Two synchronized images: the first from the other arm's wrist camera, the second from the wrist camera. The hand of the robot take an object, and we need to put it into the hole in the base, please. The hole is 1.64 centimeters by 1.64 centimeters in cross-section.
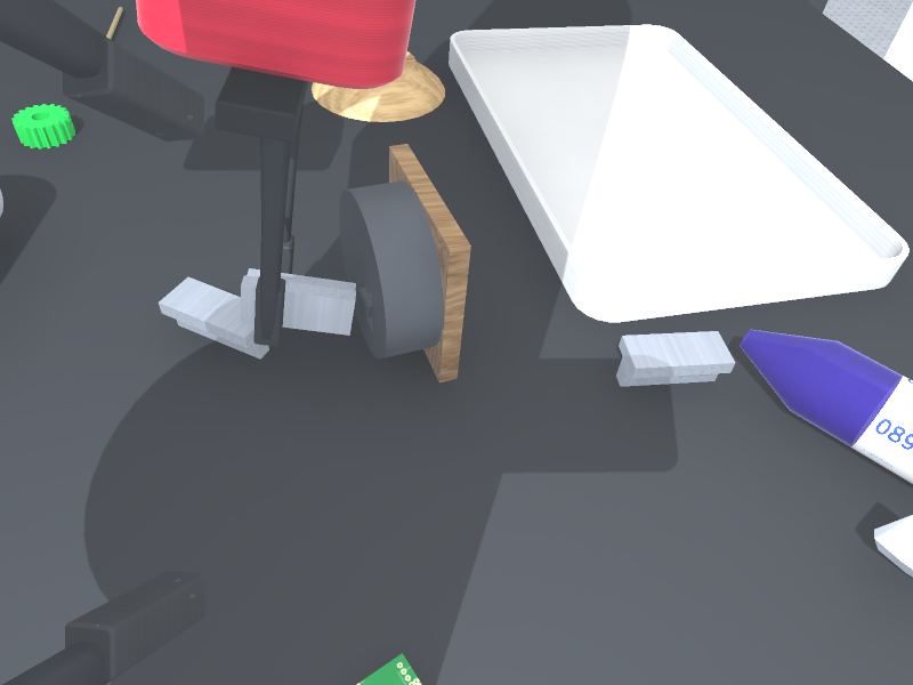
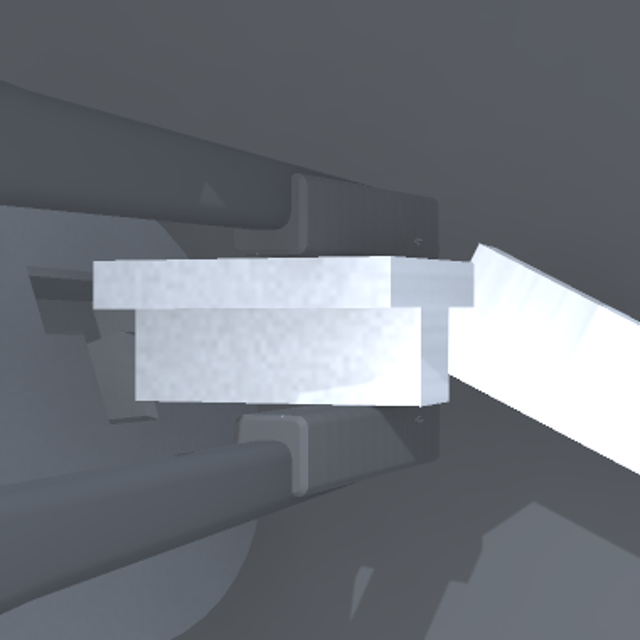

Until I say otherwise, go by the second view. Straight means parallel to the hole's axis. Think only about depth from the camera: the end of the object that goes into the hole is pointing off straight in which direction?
Away from the camera
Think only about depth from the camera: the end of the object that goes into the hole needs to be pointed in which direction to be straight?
Toward the camera
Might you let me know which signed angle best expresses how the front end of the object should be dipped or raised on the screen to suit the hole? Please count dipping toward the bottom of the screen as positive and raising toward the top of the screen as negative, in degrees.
+16°
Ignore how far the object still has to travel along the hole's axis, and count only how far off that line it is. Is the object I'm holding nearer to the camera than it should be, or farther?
It's farther than it should be.
